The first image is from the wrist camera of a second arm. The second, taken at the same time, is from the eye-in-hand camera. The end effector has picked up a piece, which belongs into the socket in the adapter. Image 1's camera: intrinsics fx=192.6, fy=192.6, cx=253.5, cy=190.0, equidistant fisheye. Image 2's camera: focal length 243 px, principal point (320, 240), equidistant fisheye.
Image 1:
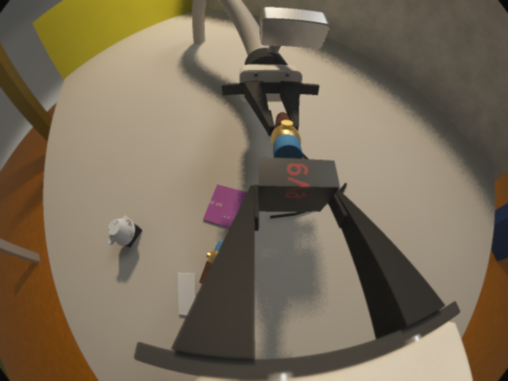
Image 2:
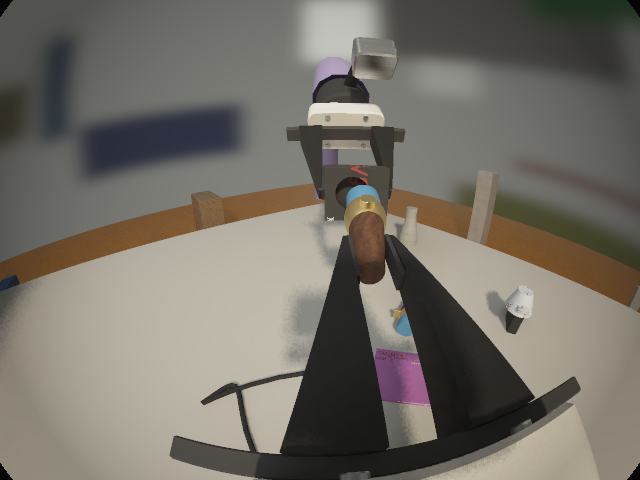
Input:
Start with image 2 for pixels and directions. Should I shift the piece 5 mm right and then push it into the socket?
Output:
Not yet. That move goes the wrong way. Swing the piece's rear end 18 deg up in the image, pivoting on its leading end. Move the piece 5 mm left. Then slide it straight in.
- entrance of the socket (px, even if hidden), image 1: (297, 175)
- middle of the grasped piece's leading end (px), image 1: (288, 157)
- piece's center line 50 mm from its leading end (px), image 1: (282, 122)
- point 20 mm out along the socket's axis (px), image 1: (294, 148)
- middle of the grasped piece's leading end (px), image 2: (362, 198)
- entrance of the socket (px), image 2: (352, 193)
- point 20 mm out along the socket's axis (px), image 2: (355, 201)
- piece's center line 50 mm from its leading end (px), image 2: (370, 263)
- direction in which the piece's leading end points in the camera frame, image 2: [0.07, -0.66, 0.75]
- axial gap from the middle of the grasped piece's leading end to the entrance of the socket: 13 mm
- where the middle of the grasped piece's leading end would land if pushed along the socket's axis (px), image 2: (360, 193)
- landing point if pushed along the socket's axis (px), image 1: (289, 174)
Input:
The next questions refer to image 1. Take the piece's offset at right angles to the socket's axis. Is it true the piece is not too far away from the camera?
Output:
Yes
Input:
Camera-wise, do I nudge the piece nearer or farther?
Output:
farther
